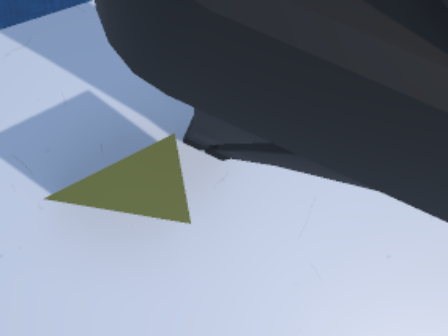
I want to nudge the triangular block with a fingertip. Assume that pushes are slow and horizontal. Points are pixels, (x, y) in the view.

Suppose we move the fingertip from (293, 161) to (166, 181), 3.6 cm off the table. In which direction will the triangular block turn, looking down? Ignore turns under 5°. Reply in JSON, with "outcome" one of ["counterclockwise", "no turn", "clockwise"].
{"outcome": "no turn"}
